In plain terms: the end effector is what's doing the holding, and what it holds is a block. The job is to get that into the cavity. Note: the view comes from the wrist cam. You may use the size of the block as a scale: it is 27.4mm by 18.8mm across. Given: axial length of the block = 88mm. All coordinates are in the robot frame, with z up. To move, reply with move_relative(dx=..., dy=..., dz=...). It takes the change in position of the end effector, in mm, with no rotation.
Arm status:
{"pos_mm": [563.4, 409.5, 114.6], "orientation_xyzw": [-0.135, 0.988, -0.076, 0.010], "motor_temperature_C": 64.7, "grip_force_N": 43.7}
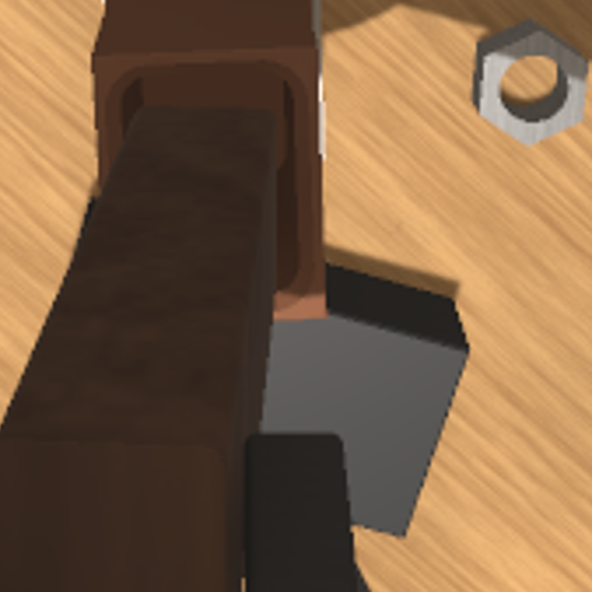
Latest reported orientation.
[-0.135, 0.988, -0.076, 0.010]

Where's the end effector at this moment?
[563.4, 409.5, 114.6]

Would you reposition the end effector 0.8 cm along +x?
move_relative(dx=8.0, dy=0.0, dz=0.0)
